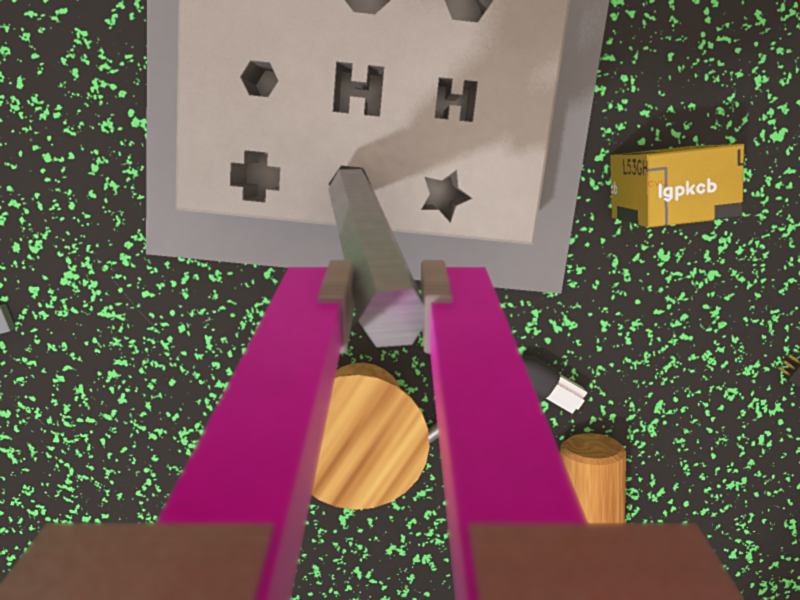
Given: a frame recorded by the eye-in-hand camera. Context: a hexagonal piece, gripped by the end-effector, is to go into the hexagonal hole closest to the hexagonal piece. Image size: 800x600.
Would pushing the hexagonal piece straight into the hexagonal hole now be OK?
No. Tilt the hexagonal piece's tail end 9.0 deg to the left and 14.0 deg toward the top of the picture, pivoting on its tip. Turn it 5.8 deg clockwise, as seen from its tail end. Move the hexagonal piece 0.8 mm to the left. Then slide it straight in.
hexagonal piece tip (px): (350, 188)
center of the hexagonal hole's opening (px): (350, 186)
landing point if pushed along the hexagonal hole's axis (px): (352, 186)
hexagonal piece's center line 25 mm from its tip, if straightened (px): (345, 192)
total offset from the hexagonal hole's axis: 0.8 mm
